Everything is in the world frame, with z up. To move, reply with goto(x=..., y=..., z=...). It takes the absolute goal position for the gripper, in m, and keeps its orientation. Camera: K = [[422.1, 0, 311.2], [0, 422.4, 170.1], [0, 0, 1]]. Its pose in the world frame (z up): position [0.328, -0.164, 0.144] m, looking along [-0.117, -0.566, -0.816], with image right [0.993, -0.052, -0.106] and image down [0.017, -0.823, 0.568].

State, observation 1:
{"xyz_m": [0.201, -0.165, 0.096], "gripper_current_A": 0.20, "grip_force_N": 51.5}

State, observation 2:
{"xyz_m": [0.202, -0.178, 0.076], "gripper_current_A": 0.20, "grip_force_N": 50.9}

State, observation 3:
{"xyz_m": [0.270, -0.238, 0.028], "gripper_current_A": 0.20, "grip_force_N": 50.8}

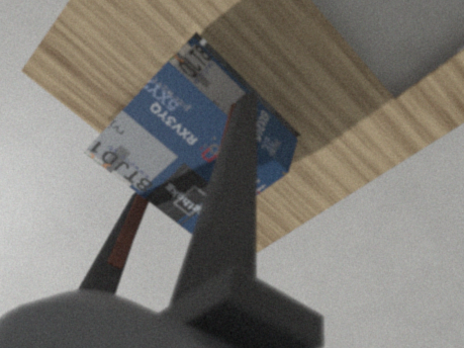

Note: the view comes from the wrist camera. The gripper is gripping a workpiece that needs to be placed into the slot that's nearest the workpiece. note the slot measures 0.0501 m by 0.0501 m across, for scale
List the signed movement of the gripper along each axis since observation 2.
[0.068, -0.060, -0.048]
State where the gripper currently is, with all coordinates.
[0.270, -0.238, 0.028]
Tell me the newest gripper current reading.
0.20 A
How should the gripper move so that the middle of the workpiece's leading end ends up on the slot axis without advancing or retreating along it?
goto(x=0.270, y=-0.238, z=0.028)
